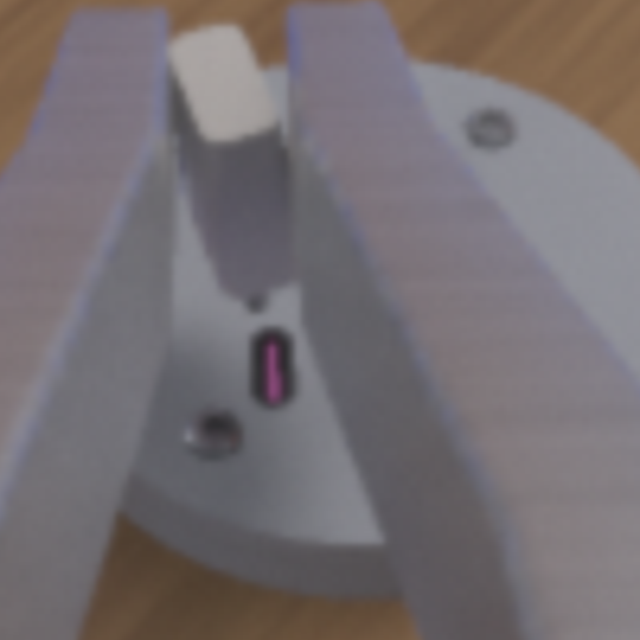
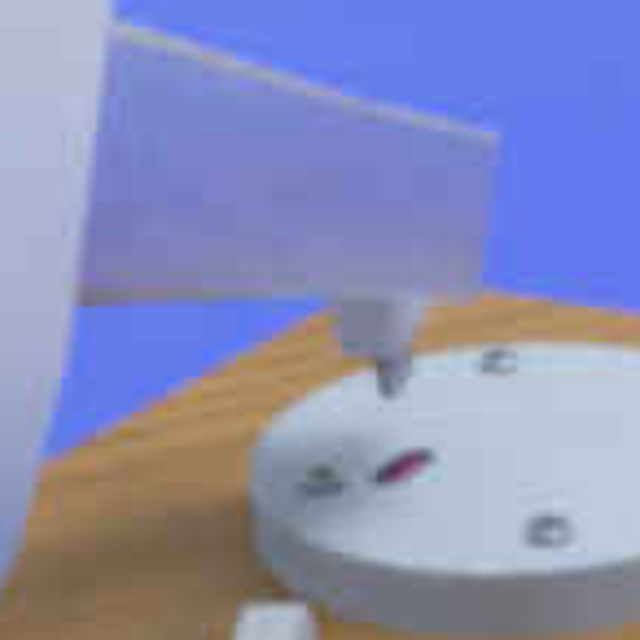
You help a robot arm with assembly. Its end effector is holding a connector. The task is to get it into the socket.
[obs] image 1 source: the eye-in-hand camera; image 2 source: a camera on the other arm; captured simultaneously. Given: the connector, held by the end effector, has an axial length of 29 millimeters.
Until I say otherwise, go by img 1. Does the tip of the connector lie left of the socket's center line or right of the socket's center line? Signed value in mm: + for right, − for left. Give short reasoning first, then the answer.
Tip at (248, 280), socket at (272, 366)
Gap along the axis ≈ 9.1 mm
Pushed straight in, it lands at (252, 345)
Its miss has a component of 19.4 px left
Scale that way ≈ 10.3 px/mm
Offset = 19.4 / 10.3 = 1.9 mm
=> -1.9
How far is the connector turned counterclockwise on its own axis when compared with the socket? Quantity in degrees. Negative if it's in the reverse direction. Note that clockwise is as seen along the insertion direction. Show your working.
Across its tip, its midline runs from (235, 284) to (260, 277)
Matched to the socket, that would run from (235, 281) to (261, 280)
So it's rolled about 16° counterclockwise
=> 16
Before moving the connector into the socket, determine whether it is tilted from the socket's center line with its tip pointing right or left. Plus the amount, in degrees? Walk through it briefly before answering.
Tip at (248, 280)
20 mm back along its center line: (230, 145)
If it were straight, that would be at (239, 128)
The difference has a component of 9.9 px left
At about 11.17 px/mm, that's 9.9 / 11.17 = 0.9 mm
Its top leans asin(0.9 / 20) = 3° that way, so its tip points right
=> Right, 3°
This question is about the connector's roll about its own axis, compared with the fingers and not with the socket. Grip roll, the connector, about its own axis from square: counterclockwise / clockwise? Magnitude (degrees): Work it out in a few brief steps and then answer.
Across its tip, its midline runs from (235, 284) to (260, 277)
Square in the fingers, that would run from (235, 281) to (261, 280)
So it's rolled about 16° counterclockwise
=> Counterclockwise, 16°
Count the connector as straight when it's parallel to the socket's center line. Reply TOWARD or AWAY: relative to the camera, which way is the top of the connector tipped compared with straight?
TOWARD
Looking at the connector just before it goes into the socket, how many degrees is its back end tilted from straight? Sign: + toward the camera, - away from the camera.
+6°
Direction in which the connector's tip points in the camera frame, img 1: [0.10, 0.71, 0.70]
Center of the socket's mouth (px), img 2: (403, 466)
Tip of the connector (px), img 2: (397, 383)
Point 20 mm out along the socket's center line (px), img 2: (390, 307)
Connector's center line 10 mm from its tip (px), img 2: (383, 307)
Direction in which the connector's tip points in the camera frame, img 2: [0.14, 0.88, 0.46]
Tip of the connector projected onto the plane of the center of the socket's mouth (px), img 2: (403, 454)
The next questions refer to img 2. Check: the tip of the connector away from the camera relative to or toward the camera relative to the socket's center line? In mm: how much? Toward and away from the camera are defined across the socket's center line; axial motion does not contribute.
Away, 3.4 mm
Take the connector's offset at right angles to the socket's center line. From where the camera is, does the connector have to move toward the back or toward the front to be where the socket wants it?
front
